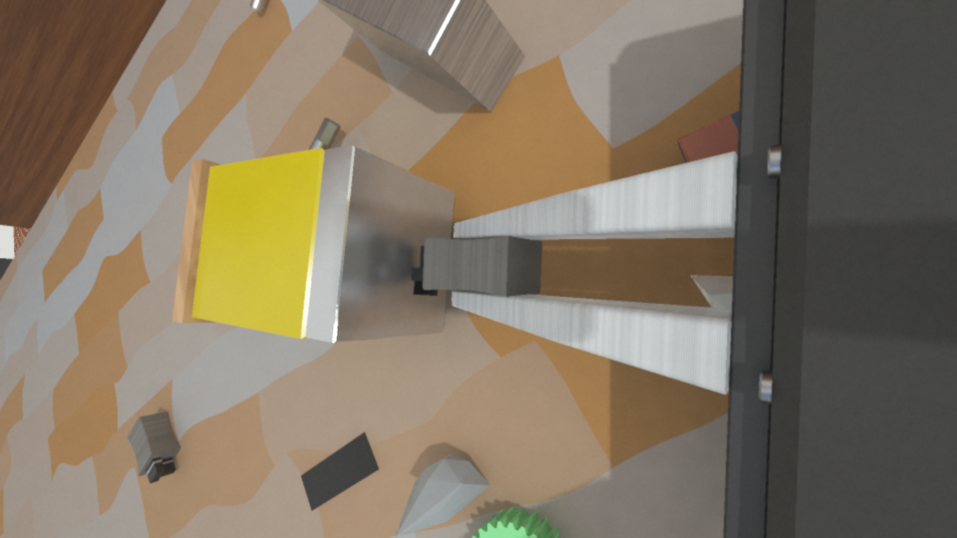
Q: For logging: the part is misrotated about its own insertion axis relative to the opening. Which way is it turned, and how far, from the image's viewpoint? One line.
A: counterclockwise 5 degrees

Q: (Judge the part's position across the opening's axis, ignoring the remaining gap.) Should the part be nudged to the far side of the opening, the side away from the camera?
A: Yes

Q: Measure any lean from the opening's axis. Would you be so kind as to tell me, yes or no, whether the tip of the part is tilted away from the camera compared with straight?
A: Yes

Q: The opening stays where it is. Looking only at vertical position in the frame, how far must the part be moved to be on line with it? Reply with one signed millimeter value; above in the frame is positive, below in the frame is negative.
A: -4 mm
